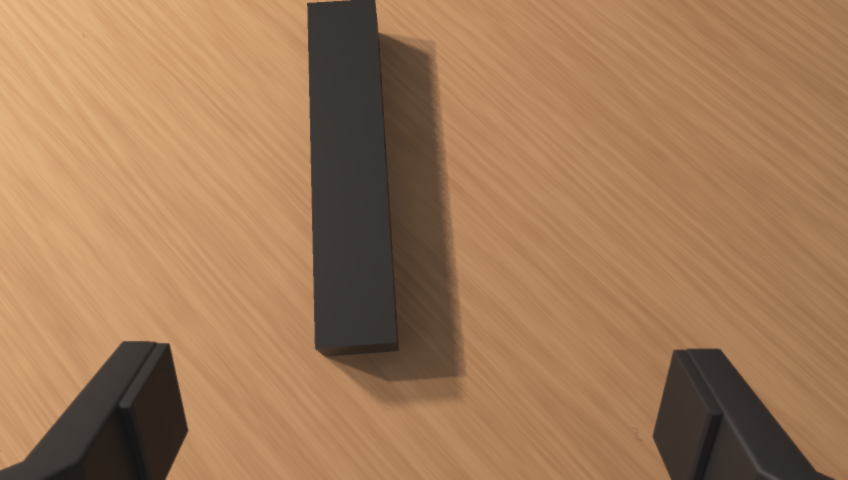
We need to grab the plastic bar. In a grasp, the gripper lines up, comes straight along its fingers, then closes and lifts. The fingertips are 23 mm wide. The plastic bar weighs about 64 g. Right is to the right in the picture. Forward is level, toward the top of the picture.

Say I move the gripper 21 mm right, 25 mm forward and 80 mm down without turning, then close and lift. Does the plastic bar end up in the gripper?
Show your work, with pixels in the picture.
Open fingertips: (341, 330) and (627, 334)
Their height above the table: 12 mm
Way in: a finger hits the plastic bar at (315, 347).
Answer: No.

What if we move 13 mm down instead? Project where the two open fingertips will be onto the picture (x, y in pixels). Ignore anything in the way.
(201, 392) and (640, 397)

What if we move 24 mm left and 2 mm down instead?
(63, 388) and (537, 394)
